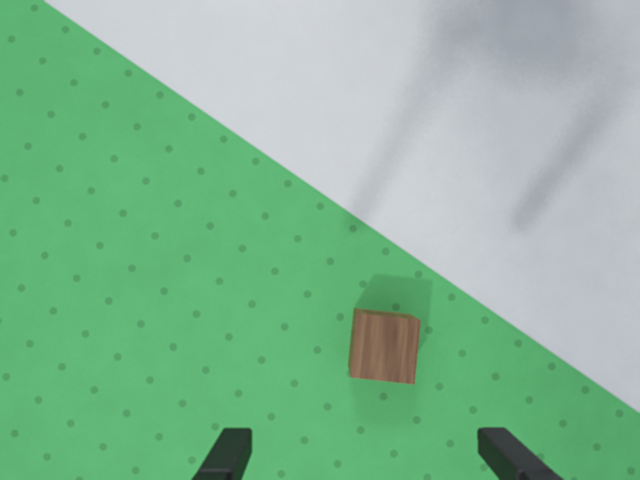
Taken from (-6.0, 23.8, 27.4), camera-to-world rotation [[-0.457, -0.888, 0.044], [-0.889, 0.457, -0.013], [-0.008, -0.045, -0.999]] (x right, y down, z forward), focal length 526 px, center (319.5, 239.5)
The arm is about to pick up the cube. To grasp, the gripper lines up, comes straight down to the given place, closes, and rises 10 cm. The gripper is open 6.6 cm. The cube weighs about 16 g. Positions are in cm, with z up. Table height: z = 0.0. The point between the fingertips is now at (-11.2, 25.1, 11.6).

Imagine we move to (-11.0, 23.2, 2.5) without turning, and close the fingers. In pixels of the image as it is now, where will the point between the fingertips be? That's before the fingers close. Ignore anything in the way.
(383, 352)

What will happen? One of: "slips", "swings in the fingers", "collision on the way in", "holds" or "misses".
holds
